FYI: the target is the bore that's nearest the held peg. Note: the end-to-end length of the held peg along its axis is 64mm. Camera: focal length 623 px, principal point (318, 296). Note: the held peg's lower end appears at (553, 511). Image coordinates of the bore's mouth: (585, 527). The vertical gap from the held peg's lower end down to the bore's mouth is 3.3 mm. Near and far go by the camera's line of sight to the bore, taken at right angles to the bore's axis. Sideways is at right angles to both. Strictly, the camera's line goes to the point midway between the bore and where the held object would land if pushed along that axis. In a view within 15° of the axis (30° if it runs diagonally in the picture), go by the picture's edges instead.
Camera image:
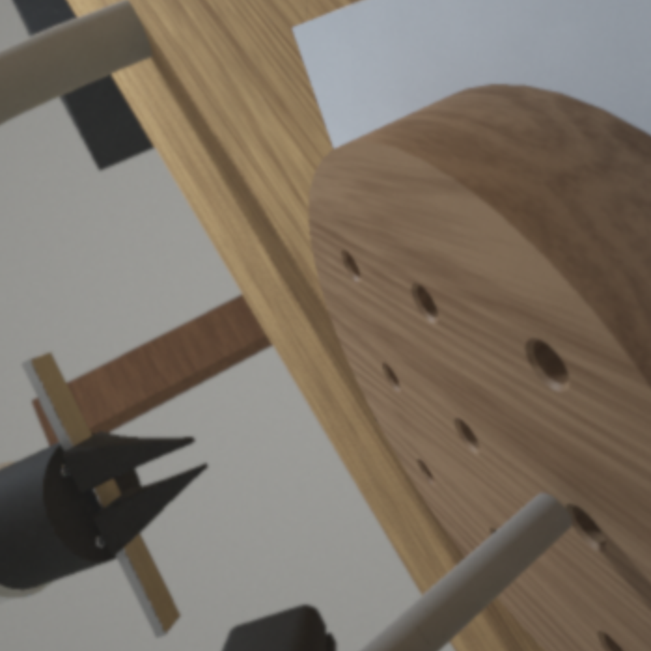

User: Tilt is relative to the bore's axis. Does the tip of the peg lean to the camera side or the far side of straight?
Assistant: It leans to the far side, by 10°.

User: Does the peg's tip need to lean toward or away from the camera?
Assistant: It needs to lean toward the camera.

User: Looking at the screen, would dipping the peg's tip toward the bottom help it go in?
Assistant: Yes

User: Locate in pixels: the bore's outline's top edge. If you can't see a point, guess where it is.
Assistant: (570, 508)

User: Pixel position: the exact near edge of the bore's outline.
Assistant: (593, 522)

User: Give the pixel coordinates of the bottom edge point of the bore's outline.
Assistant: (601, 547)

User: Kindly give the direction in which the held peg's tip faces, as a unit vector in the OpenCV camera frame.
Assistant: [0.80, -0.43, 0.42]

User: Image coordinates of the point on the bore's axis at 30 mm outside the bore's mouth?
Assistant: (448, 624)

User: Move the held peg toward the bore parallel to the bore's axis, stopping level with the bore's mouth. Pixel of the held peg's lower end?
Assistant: (567, 501)
